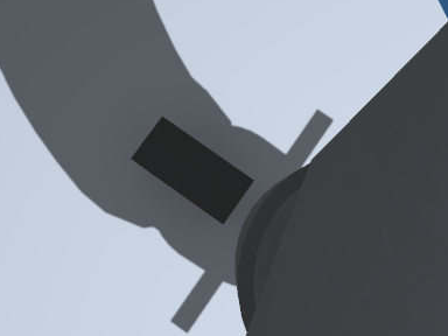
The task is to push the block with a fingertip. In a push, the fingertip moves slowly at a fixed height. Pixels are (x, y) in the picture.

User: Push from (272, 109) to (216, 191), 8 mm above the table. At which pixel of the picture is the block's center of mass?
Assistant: (194, 172)

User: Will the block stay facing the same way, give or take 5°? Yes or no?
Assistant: No
